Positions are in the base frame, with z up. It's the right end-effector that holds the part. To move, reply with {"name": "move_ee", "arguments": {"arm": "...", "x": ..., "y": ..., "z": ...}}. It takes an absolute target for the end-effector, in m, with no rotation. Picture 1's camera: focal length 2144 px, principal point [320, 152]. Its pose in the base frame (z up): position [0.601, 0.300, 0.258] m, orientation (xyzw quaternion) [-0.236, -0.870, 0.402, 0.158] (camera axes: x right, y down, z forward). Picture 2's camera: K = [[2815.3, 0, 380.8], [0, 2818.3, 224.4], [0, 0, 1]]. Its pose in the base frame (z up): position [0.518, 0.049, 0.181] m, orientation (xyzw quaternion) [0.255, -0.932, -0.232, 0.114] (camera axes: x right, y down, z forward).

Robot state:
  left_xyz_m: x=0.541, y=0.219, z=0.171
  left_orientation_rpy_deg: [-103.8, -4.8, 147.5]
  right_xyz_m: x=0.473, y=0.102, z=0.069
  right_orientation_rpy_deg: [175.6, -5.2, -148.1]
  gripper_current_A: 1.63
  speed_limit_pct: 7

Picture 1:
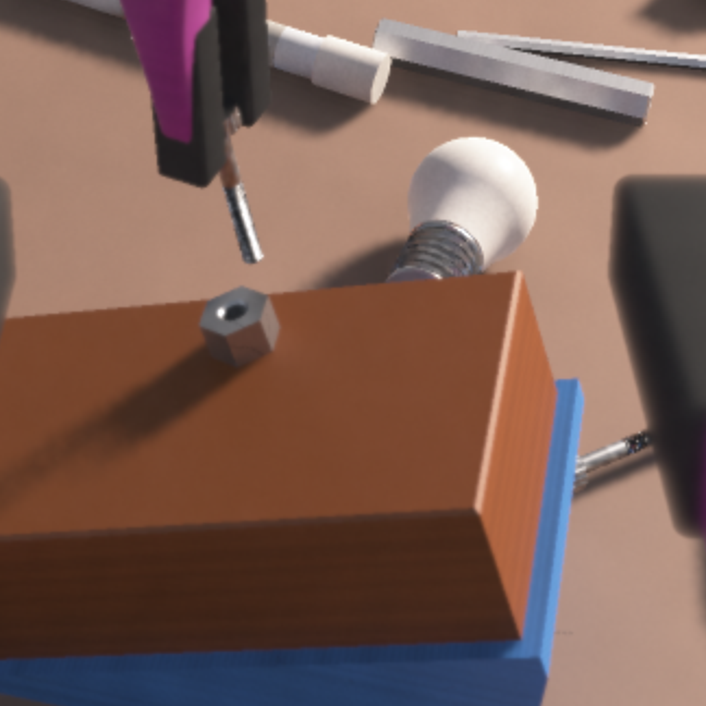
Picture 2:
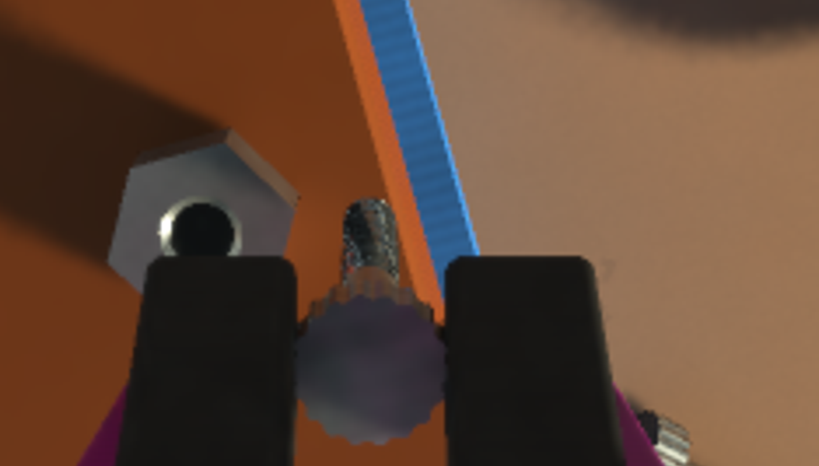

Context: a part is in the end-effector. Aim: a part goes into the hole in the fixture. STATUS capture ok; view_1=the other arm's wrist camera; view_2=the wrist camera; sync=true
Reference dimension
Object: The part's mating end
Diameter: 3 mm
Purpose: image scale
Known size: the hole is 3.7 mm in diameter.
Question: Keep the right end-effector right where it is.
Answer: {"name": "move_ee", "arguments": {"arm": "right", "x": 0.473, "y": 0.102, "z": 0.069}}
